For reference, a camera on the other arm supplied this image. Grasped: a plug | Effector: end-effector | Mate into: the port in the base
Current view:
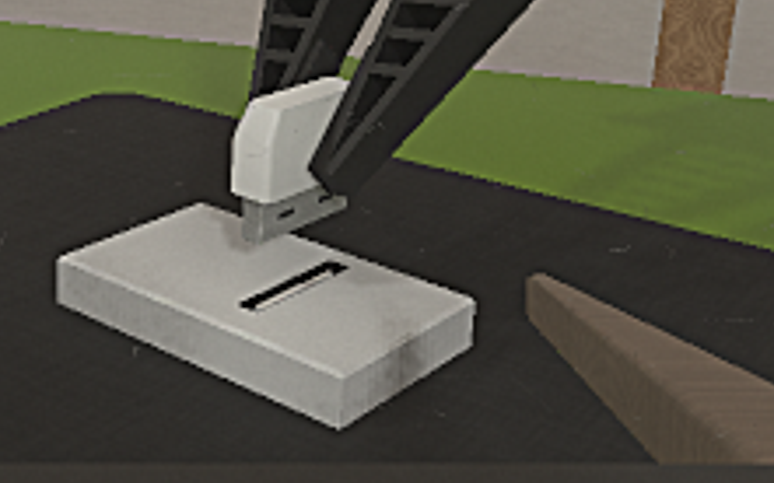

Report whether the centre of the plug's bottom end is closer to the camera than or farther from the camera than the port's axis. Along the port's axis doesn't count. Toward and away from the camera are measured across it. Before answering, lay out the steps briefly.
Bottom at (295, 222), port at (295, 285)
Gap along the axis ≈ 8.5 mm
Pushed straight in, it lands at (293, 263)
Its miss has a component of 21.7 px farther from the camera
Scale that way ≈ 2.16 px/mm
Offset = 21.7 / 2.16 = 10.0 mm
Final answer: Farther
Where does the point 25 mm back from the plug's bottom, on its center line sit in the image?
(305, 99)
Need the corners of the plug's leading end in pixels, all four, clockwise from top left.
(240, 238), (329, 201), (347, 207), (258, 245)
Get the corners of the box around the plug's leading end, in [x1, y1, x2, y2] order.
[240, 201, 347, 245]
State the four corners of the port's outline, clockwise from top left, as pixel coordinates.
(236, 304), (329, 259), (350, 267), (257, 313)
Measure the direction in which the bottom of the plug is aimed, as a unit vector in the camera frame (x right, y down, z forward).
[-0.05, 0.94, 0.34]
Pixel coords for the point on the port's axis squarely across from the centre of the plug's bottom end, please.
(297, 243)
